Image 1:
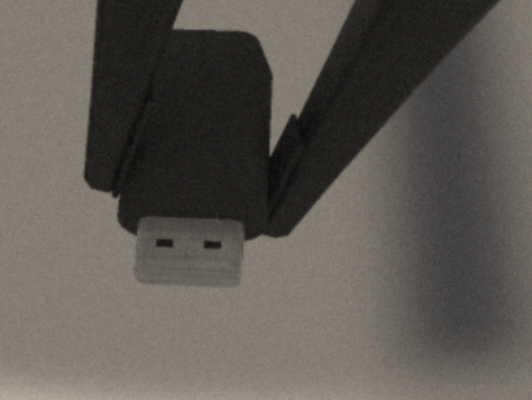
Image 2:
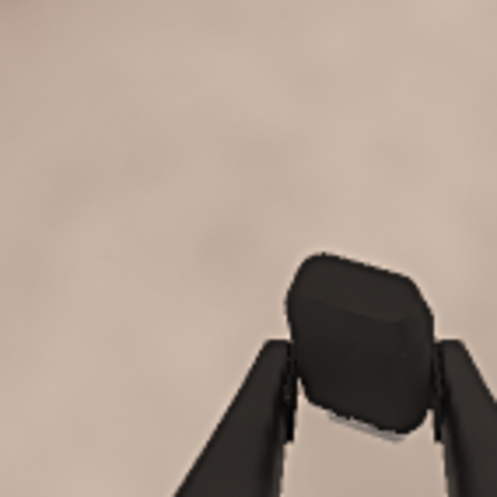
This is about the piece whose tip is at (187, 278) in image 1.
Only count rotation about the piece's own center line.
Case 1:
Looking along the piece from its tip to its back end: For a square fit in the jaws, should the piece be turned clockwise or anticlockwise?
Clockwise
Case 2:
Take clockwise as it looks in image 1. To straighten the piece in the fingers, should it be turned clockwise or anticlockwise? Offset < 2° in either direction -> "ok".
Clockwise
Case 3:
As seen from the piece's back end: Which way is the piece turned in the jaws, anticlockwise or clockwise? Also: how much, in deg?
Clockwise, 21.7°
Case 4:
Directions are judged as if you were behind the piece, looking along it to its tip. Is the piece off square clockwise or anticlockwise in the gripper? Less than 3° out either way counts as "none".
Clockwise
